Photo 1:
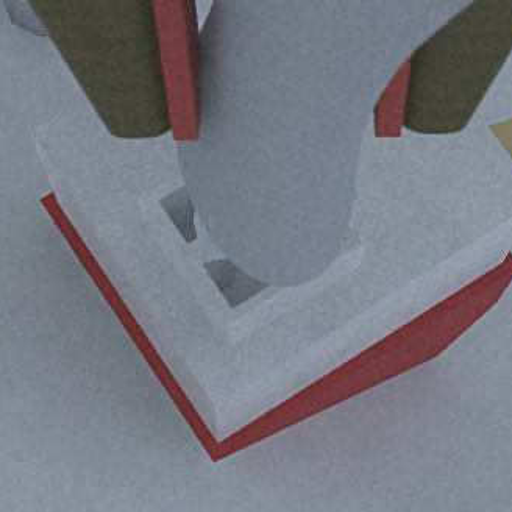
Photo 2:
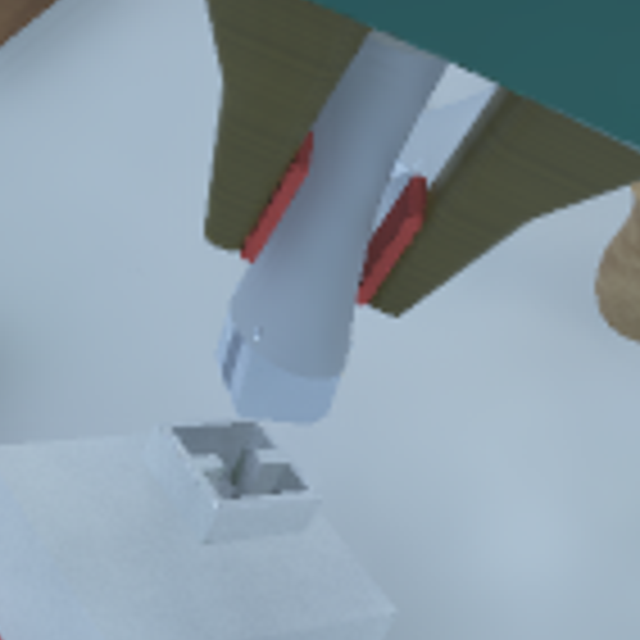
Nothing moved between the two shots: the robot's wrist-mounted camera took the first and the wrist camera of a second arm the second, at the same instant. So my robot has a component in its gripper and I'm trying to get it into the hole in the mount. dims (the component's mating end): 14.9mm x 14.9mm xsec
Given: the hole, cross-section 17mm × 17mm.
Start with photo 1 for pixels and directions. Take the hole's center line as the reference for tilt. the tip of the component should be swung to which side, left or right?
right

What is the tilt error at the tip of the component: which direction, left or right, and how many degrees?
Left, 6°

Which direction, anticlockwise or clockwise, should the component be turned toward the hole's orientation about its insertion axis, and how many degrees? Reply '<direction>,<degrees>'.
anticlockwise,20

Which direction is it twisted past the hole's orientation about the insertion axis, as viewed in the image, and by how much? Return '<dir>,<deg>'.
clockwise,20

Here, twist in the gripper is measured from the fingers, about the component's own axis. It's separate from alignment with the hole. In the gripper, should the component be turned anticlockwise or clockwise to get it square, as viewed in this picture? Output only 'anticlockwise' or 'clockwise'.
clockwise

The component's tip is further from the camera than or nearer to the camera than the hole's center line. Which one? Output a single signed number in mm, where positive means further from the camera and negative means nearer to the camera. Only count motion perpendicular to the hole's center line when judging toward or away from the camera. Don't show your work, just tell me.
-2

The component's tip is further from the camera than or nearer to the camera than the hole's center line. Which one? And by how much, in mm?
2 mm nearer
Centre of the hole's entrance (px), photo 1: (252, 219)
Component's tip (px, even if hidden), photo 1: (250, 196)
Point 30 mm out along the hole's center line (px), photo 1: (254, 82)
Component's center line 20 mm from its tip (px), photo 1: (273, 117)
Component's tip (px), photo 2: (265, 400)
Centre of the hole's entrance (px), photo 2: (239, 459)
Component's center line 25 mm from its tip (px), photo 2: (311, 258)
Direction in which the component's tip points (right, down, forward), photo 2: [-0.32, 0.79, 0.52]
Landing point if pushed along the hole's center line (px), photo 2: (241, 451)
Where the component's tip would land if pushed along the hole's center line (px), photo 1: (250, 235)

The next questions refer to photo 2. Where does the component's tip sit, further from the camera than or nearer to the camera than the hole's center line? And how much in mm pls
2 mm further

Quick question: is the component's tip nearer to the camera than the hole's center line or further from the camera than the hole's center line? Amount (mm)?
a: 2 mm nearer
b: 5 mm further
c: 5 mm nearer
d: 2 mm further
d
